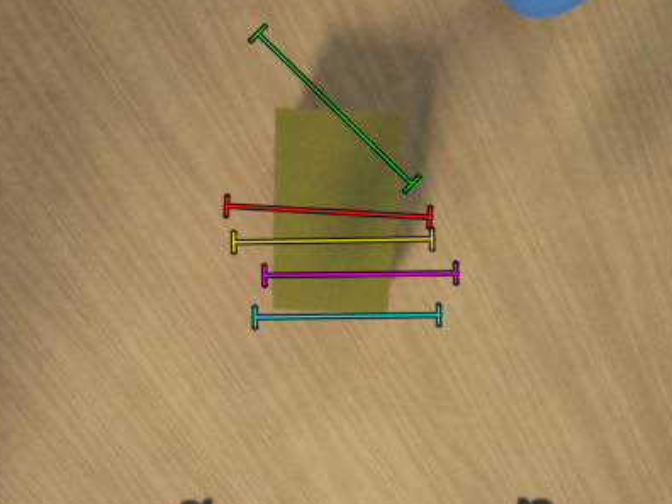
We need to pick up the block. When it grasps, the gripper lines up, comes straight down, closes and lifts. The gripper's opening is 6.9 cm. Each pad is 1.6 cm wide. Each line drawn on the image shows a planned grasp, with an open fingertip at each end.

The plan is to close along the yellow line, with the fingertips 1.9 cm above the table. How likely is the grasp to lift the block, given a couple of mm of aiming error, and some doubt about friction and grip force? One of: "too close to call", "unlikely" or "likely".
likely
